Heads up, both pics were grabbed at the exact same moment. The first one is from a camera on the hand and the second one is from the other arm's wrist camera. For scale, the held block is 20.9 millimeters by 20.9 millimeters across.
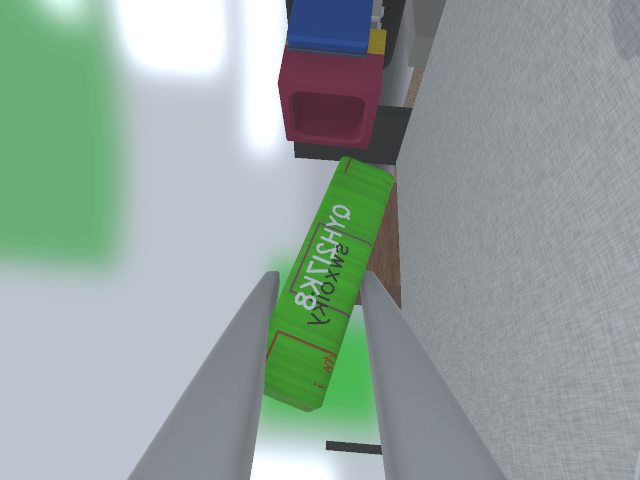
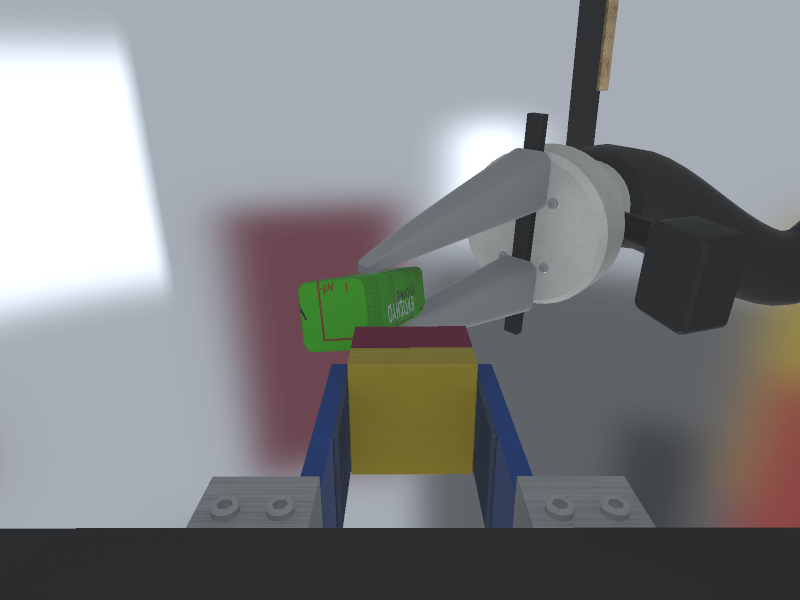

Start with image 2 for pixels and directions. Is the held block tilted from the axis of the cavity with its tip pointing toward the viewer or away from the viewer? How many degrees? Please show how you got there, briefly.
Tip at [332, 316]
50 mm back along its center line: [381, 298]
If it were straight, that would be at [348, 269]
The difference has a component of 22.6 px away from the viewer
At about 2.51 px/mm, that's 22.6 / 2.51 = 9.0 mm
Its back end leans asin(9.0 / 50) = 10° that way, so its tip points toward the viewer
=> Toward, 10°

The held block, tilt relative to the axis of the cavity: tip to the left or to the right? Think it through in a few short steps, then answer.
Tip at [332, 316]
50 mm back along its center line: [381, 298]
If it were straight, that would be at [348, 269]
The difference has a component of 36.2 px to the right
At about 2.63 px/mm, that's 36.2 / 2.63 = 13.8 mm
Its back end leans asin(13.8 / 50) = 16° that way, so its tip points to the left
=> Left

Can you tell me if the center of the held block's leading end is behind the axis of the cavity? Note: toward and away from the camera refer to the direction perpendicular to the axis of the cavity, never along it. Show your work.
Image 2: tip at [332, 316], cavity at [410, 376]
Image 1: tip at [361, 181], cavity at [327, 120]
Let g be the gap along the axis, d the offset away from image 2's camera, and s the offset to the right in image 2
s ≈ -24.2 mm
In image 2 it looks 18.3 mm out along the axis: 0.45 g - 0.88 d - 0.16 s = 18.3
In image 1 it looks 20.3 mm out along the axis: 0.82 g + 0.11 d - 0.57 s = 20.3
Solving: g = 9.5 mm, d = -11.5 mm
=> No

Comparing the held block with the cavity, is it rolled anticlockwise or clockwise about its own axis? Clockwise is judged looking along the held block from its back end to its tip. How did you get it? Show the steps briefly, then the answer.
Across its tip, its midline runs from [328, 282] to [336, 349]
Matched to the cavity, that would run from [333, 282] to [332, 349]
So it's rolled about 8° clockwise
=> Clockwise

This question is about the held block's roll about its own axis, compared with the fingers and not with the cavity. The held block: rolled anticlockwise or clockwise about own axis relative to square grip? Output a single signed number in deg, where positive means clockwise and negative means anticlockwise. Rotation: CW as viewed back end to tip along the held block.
12
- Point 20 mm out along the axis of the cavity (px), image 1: [320, 174]
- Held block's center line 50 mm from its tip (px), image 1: [317, 296]
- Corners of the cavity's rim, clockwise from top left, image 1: [290, 92], [367, 100], [359, 143], [295, 136]
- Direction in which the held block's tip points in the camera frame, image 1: [0.33, -0.80, 0.51]
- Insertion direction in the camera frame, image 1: [0.13, -0.95, 0.29]
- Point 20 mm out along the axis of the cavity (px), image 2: [408, 347]
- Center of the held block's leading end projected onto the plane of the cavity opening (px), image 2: [328, 328]
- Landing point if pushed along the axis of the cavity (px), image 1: [364, 159]

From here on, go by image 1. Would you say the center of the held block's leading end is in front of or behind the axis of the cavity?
Behind

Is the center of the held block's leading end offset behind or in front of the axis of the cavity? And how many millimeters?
Behind, 22.5 mm
